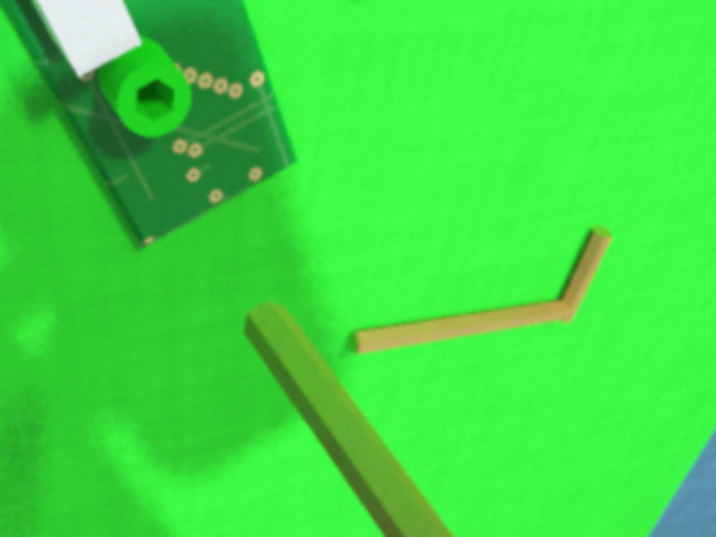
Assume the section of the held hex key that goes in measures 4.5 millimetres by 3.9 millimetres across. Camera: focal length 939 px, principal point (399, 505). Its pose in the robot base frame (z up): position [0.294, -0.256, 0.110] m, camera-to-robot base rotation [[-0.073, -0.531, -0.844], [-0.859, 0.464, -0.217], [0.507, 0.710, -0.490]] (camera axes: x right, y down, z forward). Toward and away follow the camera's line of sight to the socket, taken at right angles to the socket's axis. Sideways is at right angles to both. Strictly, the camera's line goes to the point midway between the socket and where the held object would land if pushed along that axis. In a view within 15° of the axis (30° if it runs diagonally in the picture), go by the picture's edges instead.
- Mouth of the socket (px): (155, 100)
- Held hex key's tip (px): (263, 318)
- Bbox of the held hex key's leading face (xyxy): [242, 299, 283, 336]
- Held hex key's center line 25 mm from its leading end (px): (400, 511)
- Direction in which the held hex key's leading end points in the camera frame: [-0.51, -0.71, 0.49]
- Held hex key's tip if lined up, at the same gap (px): (314, 309)
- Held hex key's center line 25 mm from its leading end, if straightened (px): (400, 511)
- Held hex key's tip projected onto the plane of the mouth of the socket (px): (109, 102)

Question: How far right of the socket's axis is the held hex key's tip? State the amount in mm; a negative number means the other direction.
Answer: -4

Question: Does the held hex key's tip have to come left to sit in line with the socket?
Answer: No

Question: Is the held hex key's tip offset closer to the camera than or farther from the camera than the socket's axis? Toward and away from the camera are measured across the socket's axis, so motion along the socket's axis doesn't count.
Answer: Closer

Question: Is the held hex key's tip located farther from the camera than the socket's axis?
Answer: No

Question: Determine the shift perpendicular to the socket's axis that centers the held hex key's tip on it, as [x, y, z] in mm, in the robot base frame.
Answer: [-1.9, -5.1, 0.0]

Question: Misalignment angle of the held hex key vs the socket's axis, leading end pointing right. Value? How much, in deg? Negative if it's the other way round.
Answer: 0.0

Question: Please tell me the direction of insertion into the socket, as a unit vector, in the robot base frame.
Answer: [0.00, 0.00, -1.00]
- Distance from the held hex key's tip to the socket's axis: 5 mm
